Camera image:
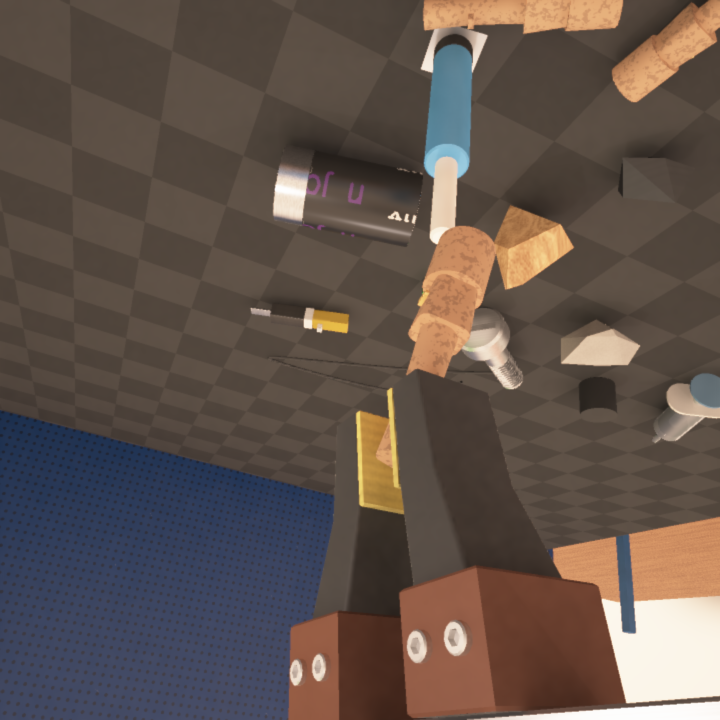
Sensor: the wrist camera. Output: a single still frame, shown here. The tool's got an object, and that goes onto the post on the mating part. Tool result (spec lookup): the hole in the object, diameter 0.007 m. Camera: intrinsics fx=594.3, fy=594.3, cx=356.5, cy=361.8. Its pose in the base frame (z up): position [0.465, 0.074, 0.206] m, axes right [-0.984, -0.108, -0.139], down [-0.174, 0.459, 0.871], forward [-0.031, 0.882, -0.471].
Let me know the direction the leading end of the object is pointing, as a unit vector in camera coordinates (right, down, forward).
[0.32, -0.79, 0.52]
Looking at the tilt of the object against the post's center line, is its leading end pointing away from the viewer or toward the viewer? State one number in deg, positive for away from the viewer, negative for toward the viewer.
+2
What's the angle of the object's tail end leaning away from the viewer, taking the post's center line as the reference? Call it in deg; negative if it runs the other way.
-2
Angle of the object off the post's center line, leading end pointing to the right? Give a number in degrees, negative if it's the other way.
+12
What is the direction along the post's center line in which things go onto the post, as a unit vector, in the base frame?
[0.01, 0.08, -1.00]
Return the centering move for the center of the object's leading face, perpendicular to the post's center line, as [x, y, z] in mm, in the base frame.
[4.2, 11.4, 1.0]
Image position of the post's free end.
[441, 238]
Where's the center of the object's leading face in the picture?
[467, 247]
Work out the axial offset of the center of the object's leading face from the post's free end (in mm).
13.5
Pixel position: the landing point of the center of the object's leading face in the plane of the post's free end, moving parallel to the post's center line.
[468, 210]
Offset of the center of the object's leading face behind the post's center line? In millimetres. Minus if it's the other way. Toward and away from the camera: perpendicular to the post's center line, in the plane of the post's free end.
-10.3
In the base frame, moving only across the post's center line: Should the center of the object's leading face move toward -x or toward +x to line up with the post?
+x
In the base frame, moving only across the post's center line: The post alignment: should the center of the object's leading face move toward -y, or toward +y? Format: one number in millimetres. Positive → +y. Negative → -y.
+11.4
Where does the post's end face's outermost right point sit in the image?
[451, 238]
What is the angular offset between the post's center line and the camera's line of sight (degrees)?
45
